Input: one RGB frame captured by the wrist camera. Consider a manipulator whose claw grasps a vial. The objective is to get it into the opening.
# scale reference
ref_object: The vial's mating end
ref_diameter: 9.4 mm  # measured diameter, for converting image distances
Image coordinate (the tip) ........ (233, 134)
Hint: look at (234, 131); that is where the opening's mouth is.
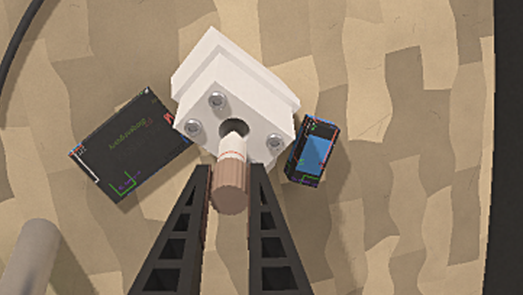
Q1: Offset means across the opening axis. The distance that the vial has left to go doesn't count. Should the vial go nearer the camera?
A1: No
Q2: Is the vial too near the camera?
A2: Yes
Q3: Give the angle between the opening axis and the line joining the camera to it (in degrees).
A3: 31°
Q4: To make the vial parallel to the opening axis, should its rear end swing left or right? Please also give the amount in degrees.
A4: 0°
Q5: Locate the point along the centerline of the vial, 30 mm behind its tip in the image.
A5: (230, 183)
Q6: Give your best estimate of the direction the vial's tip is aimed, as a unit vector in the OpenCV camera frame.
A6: [-0.04, -0.52, 0.85]
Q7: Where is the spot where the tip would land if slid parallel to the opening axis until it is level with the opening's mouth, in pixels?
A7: (233, 128)
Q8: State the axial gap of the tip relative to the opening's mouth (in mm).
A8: 4 mm
